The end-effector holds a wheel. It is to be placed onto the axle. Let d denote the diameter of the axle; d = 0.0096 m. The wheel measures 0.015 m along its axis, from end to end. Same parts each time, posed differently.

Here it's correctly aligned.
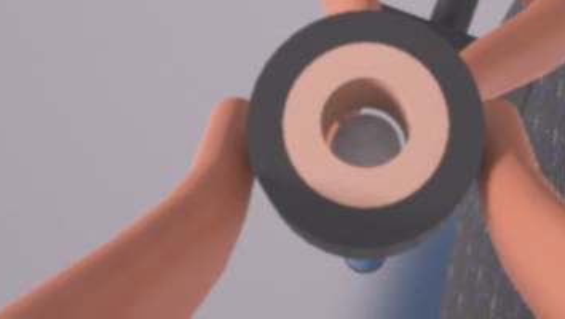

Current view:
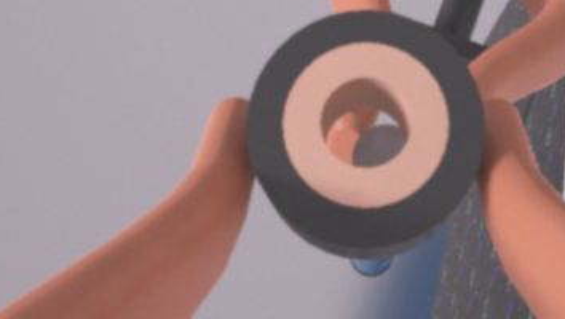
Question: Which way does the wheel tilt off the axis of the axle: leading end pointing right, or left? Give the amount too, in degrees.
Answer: 0°

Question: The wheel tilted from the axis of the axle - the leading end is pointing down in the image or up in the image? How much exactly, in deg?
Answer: 0°

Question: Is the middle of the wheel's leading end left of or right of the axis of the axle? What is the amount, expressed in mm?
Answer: Left, 2.9 mm

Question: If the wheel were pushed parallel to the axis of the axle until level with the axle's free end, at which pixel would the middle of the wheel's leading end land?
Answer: (365, 155)

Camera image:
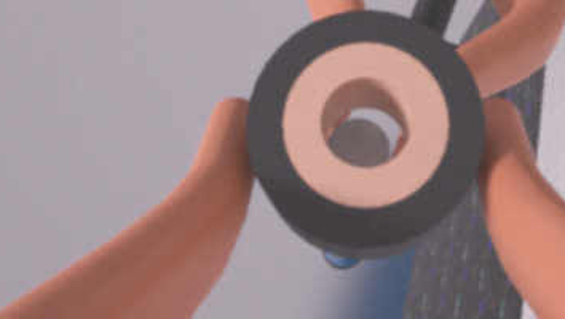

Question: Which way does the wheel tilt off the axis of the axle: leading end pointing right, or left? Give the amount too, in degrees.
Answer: Right, 2°

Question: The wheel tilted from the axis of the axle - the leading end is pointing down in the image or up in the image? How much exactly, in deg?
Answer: 0°

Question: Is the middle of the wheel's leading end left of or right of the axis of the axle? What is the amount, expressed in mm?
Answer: Right, 0.8 mm

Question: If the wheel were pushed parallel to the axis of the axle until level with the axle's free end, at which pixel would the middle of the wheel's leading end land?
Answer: (363, 163)
